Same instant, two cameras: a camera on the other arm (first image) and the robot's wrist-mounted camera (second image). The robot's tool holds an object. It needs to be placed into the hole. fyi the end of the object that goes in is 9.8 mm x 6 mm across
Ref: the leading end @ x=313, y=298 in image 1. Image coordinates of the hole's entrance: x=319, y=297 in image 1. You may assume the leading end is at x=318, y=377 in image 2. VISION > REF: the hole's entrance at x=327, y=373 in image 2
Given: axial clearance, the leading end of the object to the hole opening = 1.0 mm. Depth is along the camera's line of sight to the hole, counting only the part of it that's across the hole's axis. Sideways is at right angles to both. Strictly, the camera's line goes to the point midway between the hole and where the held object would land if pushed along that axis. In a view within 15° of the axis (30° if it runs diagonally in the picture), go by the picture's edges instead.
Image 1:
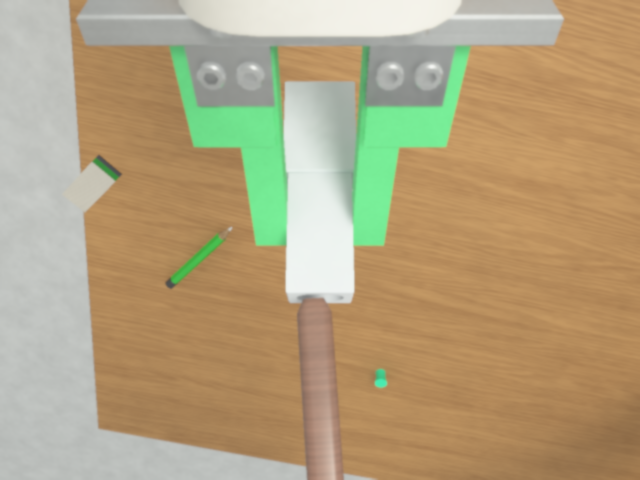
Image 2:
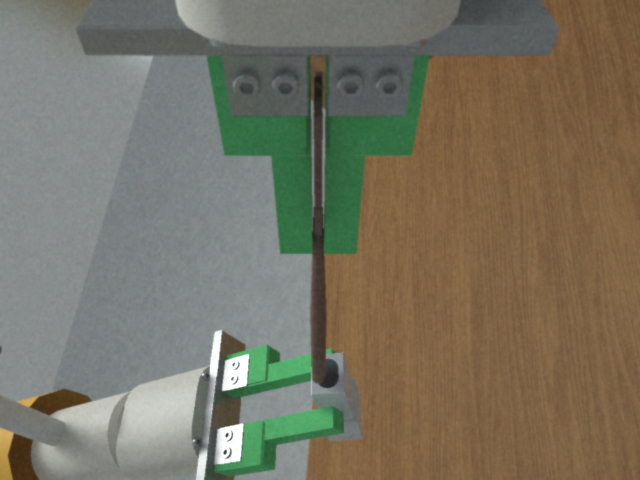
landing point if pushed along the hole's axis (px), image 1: x=313, y=295
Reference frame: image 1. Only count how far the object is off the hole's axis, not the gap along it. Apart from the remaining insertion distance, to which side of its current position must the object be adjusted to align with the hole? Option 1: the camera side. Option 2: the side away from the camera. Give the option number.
2
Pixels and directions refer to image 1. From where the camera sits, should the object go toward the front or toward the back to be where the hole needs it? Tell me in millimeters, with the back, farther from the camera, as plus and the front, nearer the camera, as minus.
+4.0 mm
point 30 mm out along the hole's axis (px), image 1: x=319, y=407
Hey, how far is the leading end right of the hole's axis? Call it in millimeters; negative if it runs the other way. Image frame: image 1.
-1.9
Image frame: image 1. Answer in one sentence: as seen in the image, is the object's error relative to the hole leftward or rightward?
Its error is leftward.
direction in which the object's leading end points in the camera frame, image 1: [-0.07, -0.99, 0.16]
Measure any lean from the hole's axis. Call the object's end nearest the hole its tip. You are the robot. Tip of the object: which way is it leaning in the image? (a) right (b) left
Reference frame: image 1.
b
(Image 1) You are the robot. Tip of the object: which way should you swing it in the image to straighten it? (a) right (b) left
a
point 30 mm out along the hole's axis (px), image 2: x=316, y=344
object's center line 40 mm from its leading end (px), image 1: x=323, y=448
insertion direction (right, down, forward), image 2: [0.16, 0.59, 0.79]
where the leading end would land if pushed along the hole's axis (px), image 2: x=318, y=377
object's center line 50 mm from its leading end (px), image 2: x=318, y=316
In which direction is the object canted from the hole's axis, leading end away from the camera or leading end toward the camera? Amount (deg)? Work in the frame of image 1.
toward, 9°
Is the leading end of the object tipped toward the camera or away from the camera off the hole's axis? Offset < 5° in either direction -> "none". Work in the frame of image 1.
toward
